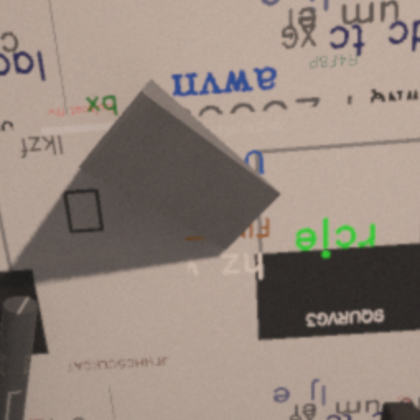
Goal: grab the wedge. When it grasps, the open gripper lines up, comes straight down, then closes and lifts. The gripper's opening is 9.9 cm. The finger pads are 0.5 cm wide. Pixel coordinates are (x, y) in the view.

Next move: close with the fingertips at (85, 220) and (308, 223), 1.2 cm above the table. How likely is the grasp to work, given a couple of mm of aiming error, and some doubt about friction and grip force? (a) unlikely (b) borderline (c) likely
a
